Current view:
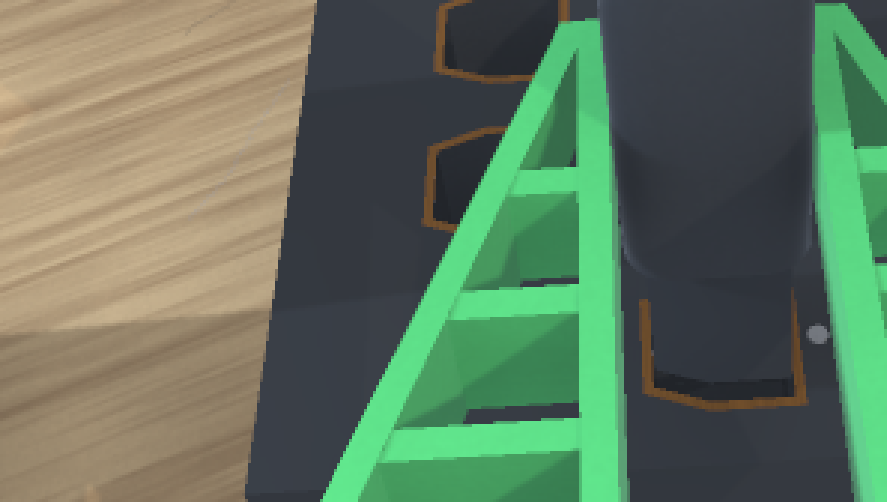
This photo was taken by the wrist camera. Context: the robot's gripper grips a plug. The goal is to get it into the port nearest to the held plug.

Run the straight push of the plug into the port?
Yes. It's lined up and straight, so slide it straight in.
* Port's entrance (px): (720, 341)
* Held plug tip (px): (719, 326)
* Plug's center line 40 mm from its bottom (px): (706, 30)
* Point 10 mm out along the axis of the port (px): (718, 278)
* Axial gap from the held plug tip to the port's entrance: 2.1 mm
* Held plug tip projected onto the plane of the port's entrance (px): (720, 339)
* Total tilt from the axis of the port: 0°
